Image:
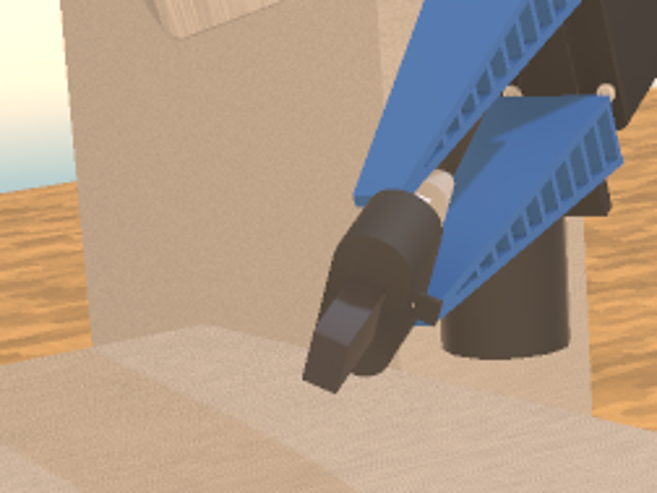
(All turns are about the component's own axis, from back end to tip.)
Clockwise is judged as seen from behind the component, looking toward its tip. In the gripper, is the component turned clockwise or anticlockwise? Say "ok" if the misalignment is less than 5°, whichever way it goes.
Anticlockwise
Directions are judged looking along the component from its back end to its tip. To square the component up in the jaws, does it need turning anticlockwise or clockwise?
Clockwise
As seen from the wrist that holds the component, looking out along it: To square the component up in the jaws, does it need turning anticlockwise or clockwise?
Clockwise
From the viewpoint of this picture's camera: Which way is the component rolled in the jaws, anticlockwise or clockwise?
Clockwise
